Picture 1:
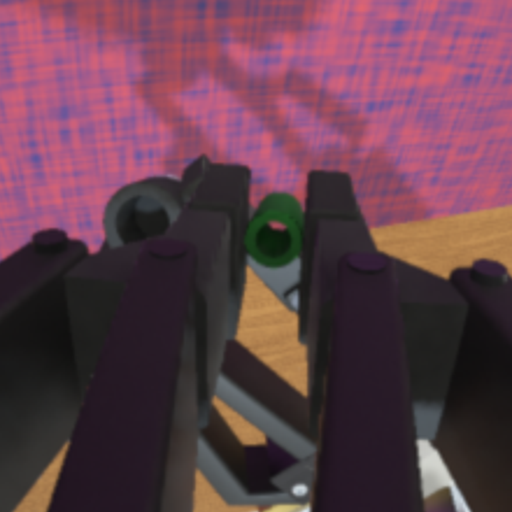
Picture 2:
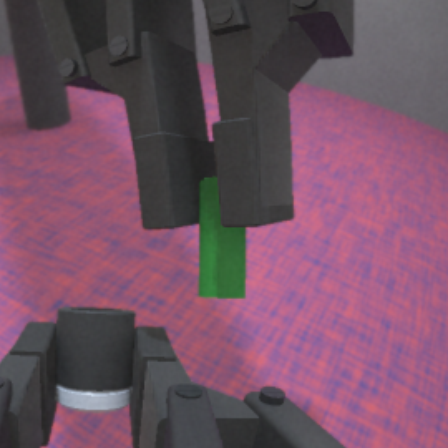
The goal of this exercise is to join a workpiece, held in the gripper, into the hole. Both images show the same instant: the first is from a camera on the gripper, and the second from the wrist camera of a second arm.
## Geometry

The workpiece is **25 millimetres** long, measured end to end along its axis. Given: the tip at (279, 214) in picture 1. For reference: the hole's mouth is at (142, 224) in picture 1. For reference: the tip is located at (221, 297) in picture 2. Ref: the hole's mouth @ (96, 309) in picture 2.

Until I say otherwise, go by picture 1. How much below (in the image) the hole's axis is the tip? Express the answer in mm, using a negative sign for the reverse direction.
-3.0
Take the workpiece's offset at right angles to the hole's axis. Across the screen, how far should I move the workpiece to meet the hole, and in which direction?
31.6 mm to the left
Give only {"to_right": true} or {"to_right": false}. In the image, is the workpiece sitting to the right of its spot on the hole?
{"to_right": true}
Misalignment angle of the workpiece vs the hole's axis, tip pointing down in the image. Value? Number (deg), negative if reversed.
-2
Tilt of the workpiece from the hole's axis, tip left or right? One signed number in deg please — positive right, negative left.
1
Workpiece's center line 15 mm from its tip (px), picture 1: (276, 228)
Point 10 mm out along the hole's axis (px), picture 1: (130, 231)
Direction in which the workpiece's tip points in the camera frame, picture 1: [0.00, -0.12, 0.99]
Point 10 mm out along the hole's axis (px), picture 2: (98, 269)
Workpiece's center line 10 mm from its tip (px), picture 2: (222, 251)
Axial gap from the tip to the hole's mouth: 4.9 mm
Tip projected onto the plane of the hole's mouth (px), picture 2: (220, 320)
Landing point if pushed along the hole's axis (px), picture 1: (280, 211)
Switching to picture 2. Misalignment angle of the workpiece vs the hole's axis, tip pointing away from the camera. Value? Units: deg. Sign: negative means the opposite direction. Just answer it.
1
